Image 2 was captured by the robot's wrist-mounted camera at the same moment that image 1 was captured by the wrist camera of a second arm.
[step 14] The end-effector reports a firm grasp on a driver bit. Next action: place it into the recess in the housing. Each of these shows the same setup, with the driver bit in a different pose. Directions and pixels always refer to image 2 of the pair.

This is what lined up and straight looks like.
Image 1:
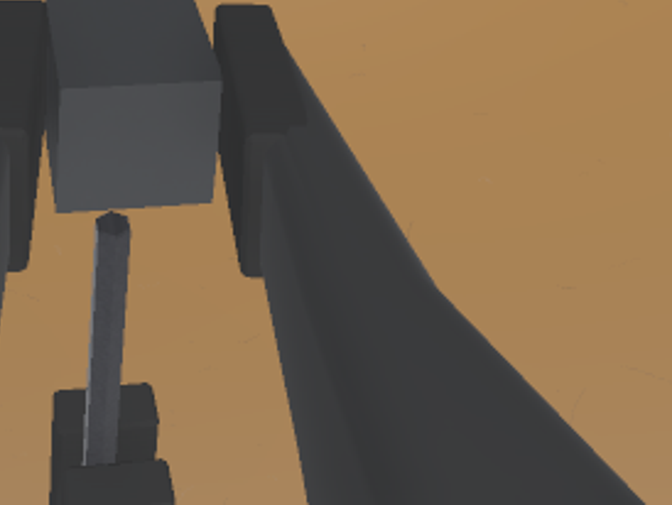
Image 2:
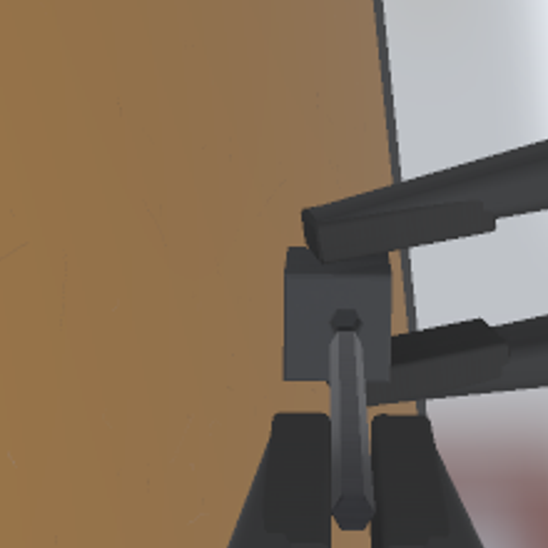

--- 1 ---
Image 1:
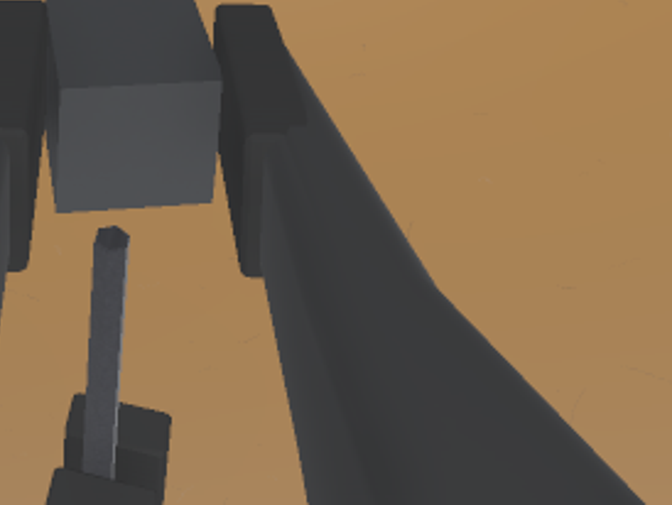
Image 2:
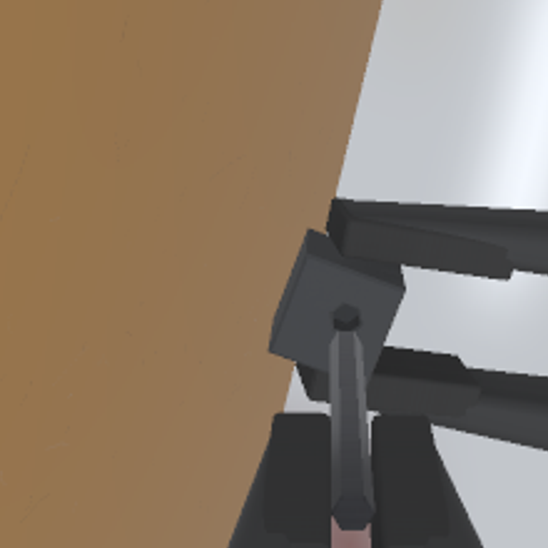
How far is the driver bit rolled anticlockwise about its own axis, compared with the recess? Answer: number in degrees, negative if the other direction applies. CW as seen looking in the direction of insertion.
21
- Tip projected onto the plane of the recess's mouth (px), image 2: (345, 319)
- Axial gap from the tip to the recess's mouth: 11.0 mm

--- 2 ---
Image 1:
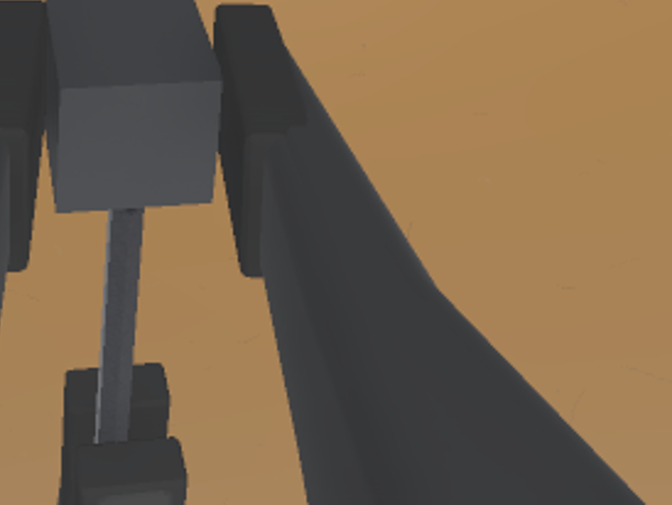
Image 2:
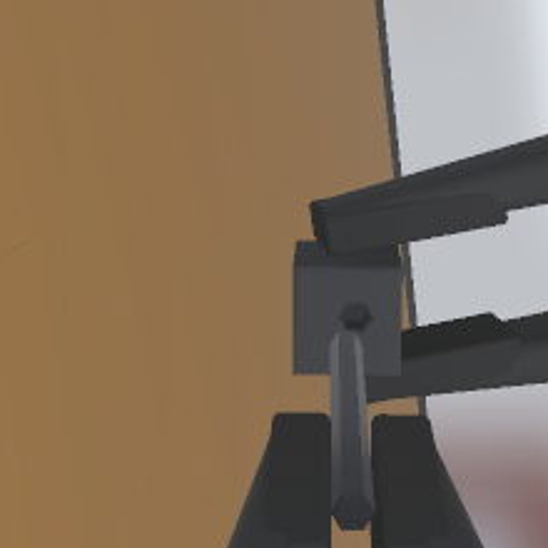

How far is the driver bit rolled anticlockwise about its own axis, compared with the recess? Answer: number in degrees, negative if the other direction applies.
0
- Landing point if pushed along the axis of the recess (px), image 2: (345, 328)
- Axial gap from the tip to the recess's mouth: 6.7 mm
